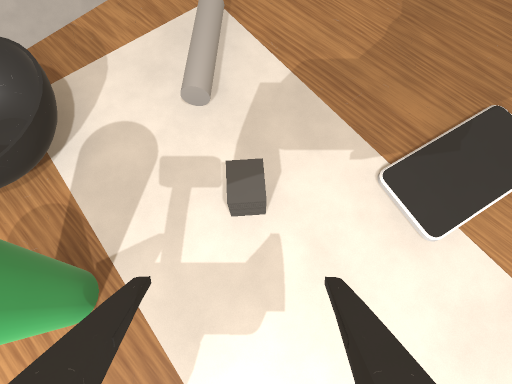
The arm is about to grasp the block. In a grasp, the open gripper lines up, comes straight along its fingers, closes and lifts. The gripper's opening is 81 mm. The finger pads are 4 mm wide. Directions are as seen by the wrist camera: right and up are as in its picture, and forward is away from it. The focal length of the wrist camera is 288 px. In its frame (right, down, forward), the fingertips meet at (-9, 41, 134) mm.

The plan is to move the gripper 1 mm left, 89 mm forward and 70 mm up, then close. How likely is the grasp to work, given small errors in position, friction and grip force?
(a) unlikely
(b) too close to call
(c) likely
a

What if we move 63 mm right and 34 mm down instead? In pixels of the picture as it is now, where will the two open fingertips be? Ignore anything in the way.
(284, 352) and (459, 353)

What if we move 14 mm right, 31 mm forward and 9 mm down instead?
(195, 277) and (336, 278)
